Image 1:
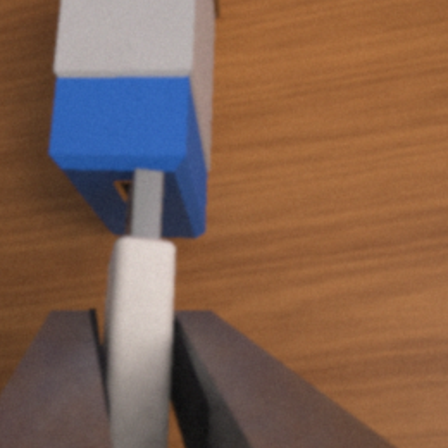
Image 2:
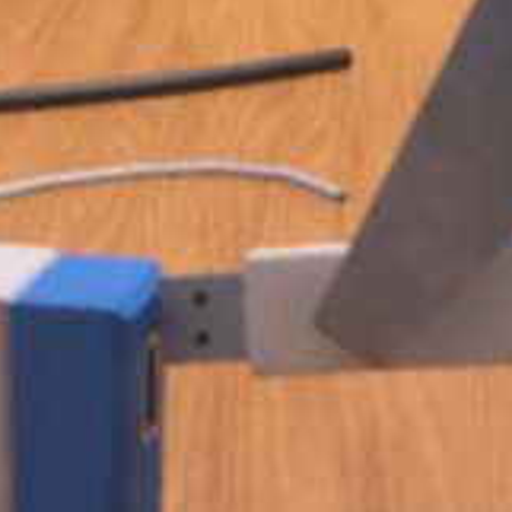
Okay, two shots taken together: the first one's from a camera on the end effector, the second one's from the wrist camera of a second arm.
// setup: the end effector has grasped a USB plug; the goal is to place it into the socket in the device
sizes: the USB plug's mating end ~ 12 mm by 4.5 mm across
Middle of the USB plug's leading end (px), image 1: [144, 183]
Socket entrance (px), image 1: [138, 192]
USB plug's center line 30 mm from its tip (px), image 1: [133, 372]
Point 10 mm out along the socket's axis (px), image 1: [135, 248]
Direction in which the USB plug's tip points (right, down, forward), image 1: [0.11, -0.89, 0.44]
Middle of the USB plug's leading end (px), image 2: [163, 320]
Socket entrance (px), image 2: [150, 388]
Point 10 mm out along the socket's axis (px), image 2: [224, 394]
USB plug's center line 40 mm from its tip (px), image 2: [475, 300]
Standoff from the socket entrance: 1.0 mm
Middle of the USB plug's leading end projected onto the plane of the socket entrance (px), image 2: [156, 319]
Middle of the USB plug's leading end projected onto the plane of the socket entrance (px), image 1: [144, 178]

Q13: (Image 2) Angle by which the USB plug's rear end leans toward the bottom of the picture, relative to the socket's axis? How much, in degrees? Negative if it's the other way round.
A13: -7.8

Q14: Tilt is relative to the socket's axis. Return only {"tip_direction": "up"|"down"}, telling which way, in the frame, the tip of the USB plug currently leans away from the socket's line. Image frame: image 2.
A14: {"tip_direction": "down"}

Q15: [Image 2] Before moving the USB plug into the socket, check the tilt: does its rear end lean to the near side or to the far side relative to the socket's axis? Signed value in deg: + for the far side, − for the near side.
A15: -1.5

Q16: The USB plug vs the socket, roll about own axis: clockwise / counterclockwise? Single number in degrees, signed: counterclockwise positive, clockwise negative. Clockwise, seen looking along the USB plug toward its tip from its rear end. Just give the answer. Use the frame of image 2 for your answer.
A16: -14.5

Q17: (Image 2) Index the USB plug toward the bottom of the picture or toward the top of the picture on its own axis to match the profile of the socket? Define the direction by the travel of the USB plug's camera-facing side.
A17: Down

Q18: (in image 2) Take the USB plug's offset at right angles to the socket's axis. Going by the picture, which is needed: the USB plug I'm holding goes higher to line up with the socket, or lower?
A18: lower
